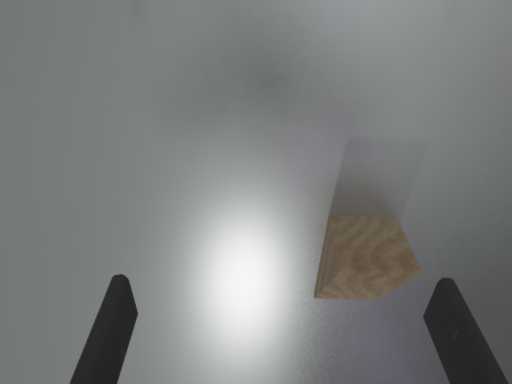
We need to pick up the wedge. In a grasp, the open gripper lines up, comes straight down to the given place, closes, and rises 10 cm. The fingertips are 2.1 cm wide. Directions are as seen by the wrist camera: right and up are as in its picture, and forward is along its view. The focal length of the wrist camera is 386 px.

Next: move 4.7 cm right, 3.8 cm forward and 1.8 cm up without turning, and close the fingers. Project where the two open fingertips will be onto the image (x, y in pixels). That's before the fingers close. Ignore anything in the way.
(277, 225) and (500, 227)

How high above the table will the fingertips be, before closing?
1.7 cm

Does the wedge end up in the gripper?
No

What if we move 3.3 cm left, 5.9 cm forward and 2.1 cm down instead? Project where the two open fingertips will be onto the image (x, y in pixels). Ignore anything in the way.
(102, 306) and (300, 308)

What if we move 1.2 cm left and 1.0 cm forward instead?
(108, 285) and (379, 288)

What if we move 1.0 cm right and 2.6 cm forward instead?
(181, 276) and (423, 278)

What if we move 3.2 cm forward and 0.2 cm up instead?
(159, 266) and (392, 269)

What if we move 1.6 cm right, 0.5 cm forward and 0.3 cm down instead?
(188, 299) and (470, 302)

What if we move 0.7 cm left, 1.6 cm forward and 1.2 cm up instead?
(128, 247) and (388, 250)
